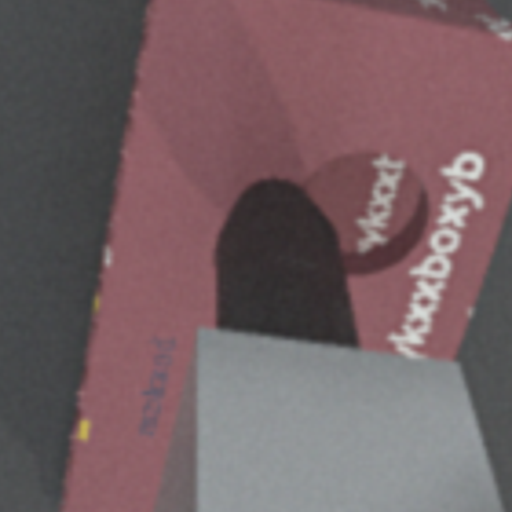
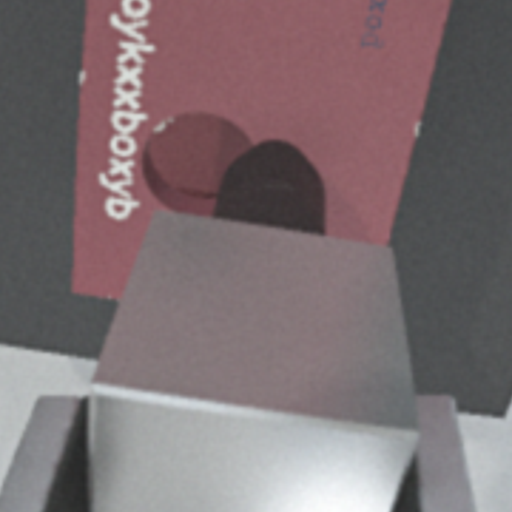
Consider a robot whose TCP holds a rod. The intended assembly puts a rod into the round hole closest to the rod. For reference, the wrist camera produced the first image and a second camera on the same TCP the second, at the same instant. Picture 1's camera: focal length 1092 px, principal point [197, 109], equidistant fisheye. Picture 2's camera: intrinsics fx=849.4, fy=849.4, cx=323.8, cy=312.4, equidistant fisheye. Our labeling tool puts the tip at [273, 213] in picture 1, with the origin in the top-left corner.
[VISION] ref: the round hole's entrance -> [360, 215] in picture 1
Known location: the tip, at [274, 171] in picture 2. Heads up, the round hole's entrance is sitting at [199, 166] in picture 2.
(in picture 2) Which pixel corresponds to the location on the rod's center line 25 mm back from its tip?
[266, 243]
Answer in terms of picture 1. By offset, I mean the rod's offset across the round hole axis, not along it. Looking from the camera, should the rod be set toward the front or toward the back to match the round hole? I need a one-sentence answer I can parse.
It should be set toward the back.
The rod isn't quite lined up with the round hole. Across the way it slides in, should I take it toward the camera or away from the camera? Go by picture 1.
away
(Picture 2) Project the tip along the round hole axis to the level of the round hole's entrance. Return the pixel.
[275, 170]
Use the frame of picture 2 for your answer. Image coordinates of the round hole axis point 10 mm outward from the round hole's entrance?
[191, 195]
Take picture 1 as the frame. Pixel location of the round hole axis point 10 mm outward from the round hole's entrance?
[371, 251]
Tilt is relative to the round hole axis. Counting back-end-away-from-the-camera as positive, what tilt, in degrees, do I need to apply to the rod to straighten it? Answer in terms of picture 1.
-3.2 degrees
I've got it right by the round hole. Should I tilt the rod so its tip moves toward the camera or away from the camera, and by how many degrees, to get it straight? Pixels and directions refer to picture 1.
Tip away from the camera, 3.2°
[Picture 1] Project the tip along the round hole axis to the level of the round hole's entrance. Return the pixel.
[272, 211]
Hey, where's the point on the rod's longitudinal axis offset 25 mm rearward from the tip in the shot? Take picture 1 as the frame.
[285, 322]
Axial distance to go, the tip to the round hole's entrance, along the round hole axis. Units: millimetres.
0 mm
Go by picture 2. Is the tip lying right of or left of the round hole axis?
Right
